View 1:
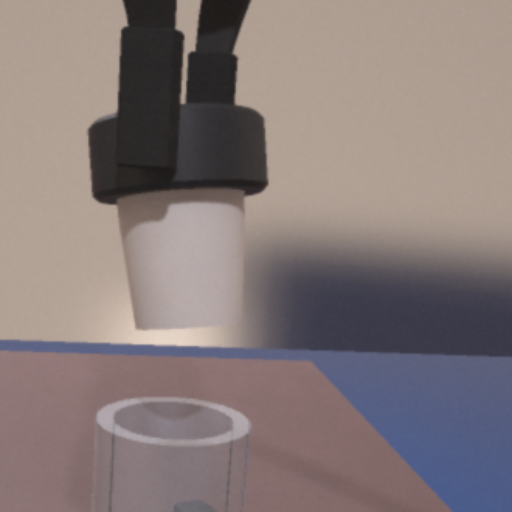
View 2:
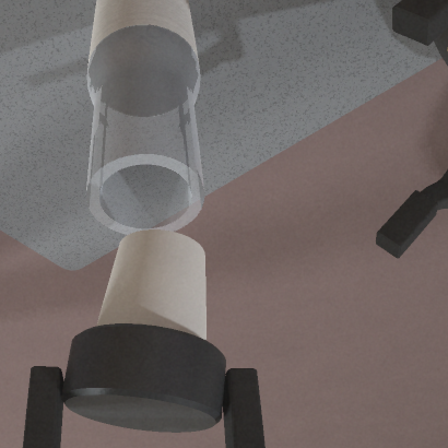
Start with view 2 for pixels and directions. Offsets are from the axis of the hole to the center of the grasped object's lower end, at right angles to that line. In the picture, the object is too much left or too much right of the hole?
Too much right
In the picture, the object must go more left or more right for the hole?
More left
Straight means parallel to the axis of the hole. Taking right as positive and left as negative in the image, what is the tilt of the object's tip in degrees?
8°
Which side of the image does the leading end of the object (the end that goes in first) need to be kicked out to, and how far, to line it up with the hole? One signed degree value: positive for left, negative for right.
8°
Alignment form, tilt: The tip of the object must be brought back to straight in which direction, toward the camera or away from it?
The tip must be brought back 9° away from the camera.
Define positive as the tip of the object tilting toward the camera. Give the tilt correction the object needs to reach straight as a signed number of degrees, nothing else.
-9
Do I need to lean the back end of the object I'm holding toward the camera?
Yes.
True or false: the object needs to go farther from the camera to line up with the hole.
True
